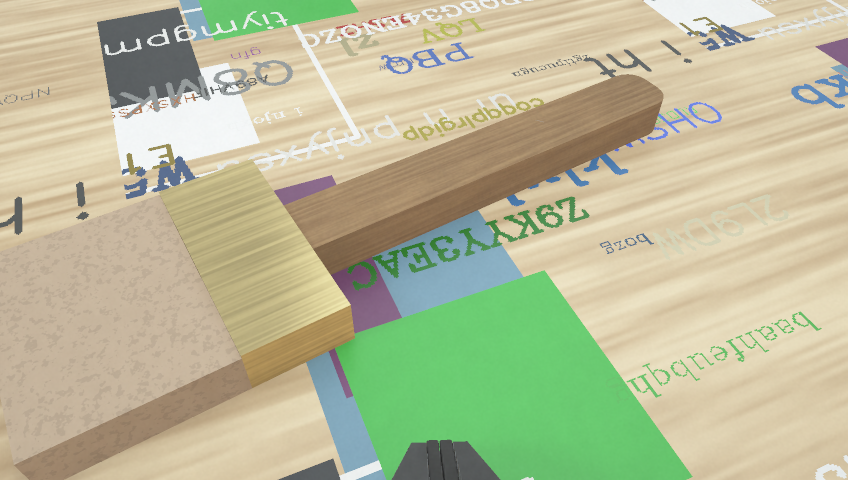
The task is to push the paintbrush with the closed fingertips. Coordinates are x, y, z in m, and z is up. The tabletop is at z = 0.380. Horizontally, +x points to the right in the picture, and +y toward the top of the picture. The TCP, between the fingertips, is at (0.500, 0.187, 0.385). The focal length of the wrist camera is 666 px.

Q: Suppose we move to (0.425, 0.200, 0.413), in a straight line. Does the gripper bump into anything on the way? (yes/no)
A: no

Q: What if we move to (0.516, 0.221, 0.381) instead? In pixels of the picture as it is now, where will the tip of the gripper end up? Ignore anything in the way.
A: (503, 344)
